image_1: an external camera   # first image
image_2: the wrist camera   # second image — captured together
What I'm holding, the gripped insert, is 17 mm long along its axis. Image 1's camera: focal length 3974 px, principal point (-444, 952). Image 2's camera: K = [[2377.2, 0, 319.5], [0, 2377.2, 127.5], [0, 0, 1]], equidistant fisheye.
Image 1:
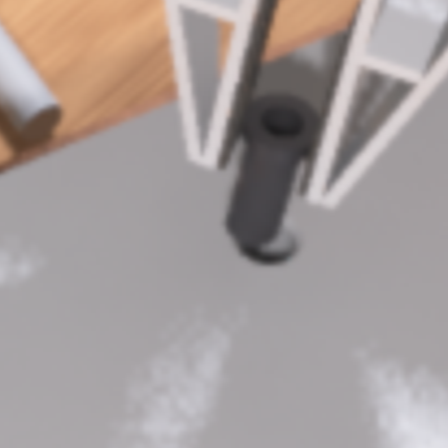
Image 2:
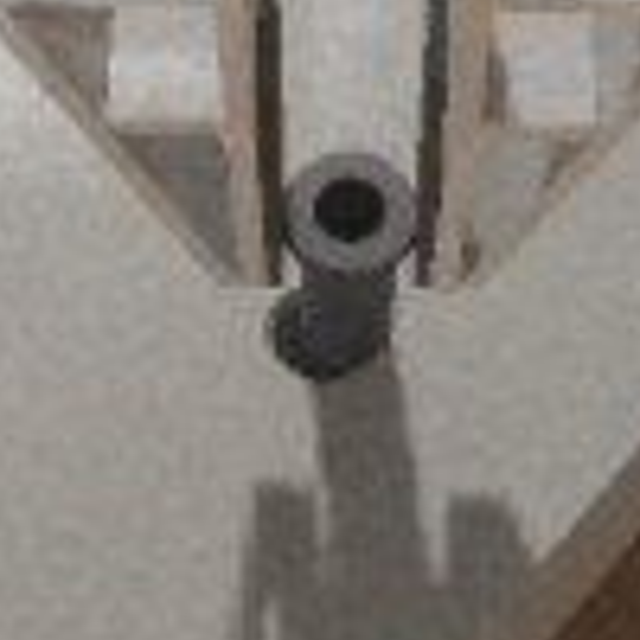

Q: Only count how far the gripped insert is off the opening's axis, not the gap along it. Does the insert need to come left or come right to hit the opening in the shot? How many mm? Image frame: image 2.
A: Left, 1.9 mm
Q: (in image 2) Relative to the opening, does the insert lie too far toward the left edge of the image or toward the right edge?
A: It lies too far toward the right edge.
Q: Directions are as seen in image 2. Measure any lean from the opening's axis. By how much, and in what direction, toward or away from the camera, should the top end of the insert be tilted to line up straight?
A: 3° away from the camera
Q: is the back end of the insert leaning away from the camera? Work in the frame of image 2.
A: no
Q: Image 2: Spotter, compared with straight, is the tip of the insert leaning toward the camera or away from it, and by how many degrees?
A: Away from the camera, 3°
